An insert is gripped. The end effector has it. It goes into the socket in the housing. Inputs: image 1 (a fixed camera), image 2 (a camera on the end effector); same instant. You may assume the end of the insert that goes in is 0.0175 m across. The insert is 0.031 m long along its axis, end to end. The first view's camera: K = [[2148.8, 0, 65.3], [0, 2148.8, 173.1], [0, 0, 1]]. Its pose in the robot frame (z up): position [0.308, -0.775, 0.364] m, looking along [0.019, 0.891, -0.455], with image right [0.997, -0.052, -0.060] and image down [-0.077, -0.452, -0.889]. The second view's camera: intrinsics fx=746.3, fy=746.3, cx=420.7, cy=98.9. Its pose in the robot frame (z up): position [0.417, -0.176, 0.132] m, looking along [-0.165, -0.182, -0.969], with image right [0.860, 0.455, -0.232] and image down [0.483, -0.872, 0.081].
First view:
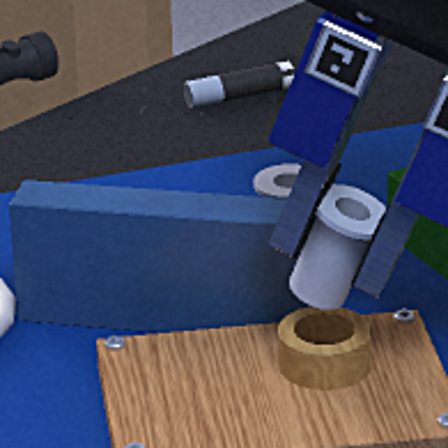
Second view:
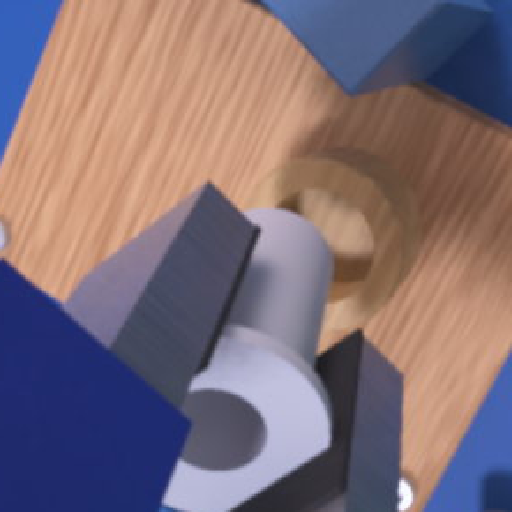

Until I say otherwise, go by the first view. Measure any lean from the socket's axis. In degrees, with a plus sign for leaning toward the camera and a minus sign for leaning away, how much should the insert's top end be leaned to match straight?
-5°
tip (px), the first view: (317, 290)
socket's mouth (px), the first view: (324, 328)
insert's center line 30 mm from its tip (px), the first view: (351, 211)
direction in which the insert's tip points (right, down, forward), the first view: [-0.27, 0.80, 0.54]
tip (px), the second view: (271, 262)
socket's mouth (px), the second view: (317, 246)
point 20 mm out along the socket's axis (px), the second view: (261, 287)
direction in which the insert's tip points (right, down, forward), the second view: [0.00, -0.35, 0.94]
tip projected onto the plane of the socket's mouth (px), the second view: (307, 238)
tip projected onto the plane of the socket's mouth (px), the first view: (317, 328)
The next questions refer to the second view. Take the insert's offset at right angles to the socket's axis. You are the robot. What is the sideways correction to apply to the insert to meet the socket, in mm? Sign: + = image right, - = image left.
+1.7 mm
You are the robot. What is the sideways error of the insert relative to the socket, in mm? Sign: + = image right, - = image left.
-1.7 mm
